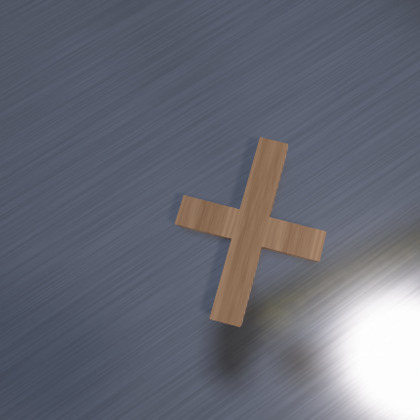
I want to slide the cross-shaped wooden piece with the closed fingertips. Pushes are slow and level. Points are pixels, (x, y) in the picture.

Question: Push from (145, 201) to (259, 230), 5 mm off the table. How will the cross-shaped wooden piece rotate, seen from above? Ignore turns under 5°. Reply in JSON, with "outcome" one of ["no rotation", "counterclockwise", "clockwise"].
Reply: {"outcome": "no rotation"}
